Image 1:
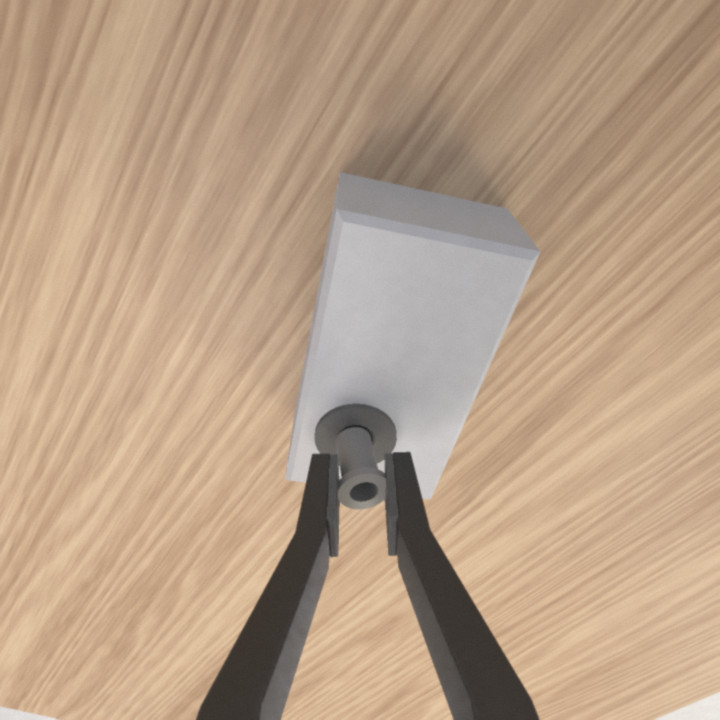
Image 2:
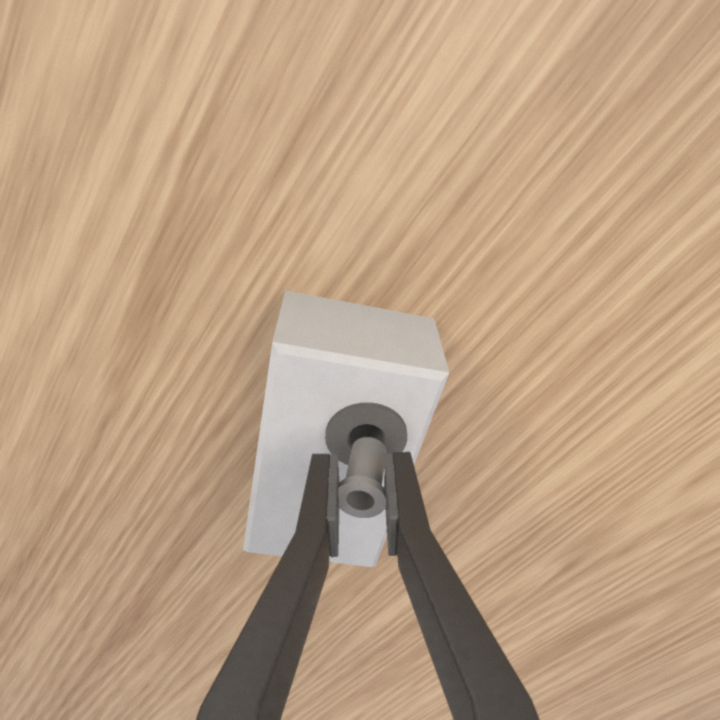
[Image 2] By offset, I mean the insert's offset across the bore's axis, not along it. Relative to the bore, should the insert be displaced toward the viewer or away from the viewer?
Toward the viewer

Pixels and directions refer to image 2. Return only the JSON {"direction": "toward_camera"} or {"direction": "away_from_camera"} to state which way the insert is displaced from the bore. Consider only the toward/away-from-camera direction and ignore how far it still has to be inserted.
{"direction": "away_from_camera"}

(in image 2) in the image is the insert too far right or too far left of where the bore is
too far right

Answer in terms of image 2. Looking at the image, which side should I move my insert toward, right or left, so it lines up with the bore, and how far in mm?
Left, 0.7 mm

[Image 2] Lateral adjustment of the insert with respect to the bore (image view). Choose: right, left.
Left

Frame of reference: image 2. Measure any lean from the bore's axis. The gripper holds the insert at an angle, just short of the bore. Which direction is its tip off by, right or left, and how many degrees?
Right, 8.6 degrees

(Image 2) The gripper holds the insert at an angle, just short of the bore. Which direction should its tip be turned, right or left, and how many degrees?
Left, 8.6 degrees

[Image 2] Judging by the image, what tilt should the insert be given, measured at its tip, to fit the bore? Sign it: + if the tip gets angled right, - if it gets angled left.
-8.6°
